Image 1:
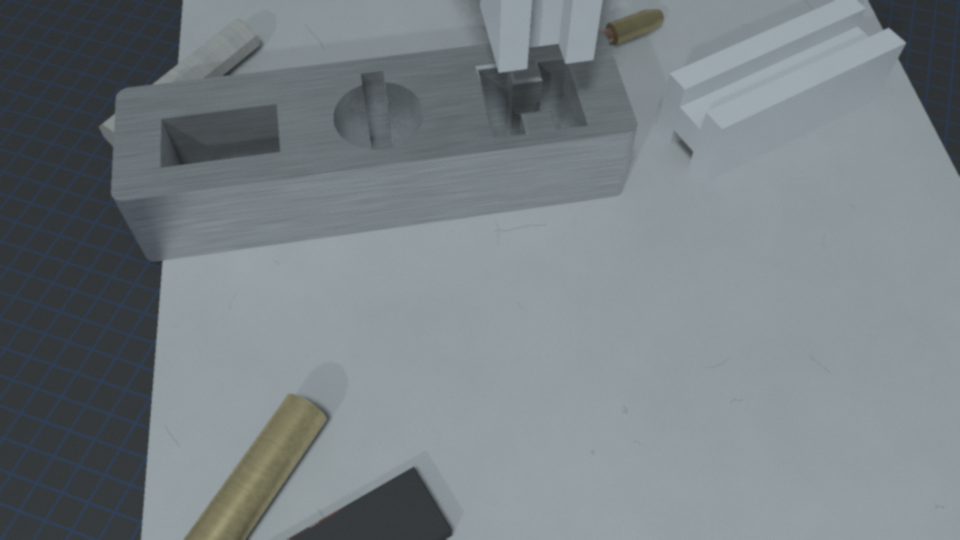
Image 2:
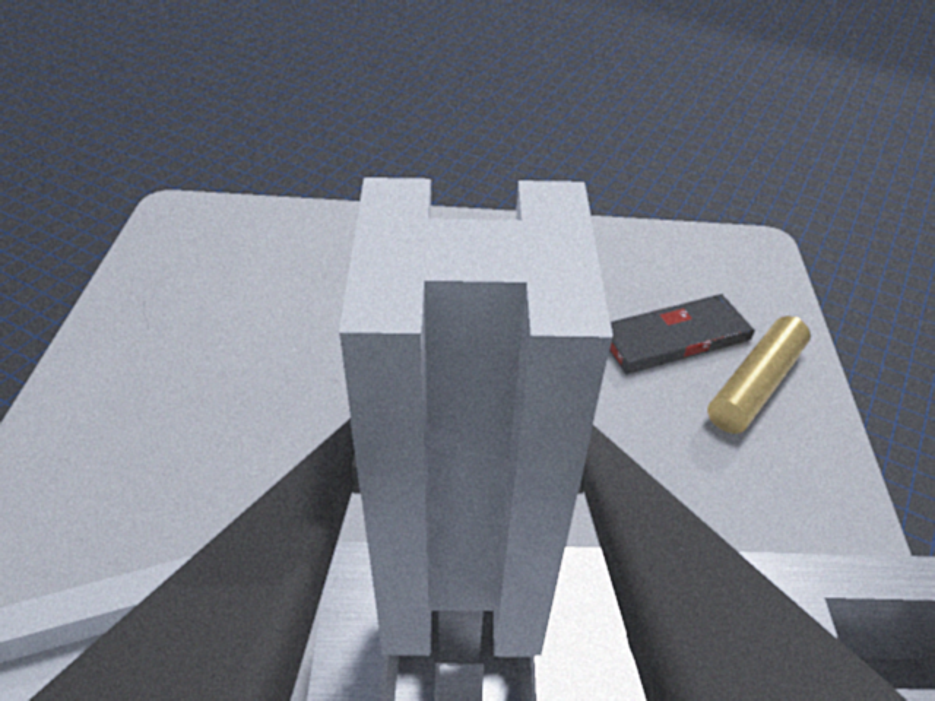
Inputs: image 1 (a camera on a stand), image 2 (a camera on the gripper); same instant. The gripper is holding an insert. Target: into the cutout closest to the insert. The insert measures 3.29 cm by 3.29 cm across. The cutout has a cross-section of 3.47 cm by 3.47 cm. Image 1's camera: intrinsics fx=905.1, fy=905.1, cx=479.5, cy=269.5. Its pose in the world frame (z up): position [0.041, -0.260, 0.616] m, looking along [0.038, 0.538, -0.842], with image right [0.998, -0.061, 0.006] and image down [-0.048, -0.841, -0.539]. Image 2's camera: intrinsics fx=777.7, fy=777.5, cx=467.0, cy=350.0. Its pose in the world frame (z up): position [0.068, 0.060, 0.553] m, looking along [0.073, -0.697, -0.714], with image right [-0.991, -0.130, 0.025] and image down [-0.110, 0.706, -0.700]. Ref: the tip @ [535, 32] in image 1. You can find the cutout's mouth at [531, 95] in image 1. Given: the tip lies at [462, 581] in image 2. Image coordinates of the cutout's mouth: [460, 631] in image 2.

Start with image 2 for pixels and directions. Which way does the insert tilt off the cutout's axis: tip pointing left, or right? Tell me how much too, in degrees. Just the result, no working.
0 deg
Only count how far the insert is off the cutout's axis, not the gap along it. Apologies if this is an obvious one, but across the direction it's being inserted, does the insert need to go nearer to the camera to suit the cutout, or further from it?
further
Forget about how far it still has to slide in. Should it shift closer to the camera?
No
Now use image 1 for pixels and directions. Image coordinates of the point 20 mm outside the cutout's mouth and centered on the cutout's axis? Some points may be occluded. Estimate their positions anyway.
[535, 55]
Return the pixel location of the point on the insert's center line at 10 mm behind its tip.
[537, 10]
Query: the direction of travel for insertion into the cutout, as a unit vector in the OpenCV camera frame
[-0.01, 0.54, 0.84]
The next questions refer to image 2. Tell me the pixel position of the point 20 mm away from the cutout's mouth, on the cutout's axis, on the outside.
[462, 593]
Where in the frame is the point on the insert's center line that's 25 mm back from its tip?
[464, 520]
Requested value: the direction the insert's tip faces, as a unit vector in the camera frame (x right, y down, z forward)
[-0.02, 0.70, 0.72]
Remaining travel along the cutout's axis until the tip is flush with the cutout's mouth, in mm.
28.9 mm
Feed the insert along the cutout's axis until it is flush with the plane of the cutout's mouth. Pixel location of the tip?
[460, 638]
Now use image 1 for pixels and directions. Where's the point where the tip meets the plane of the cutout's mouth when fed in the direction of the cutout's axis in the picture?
[531, 91]
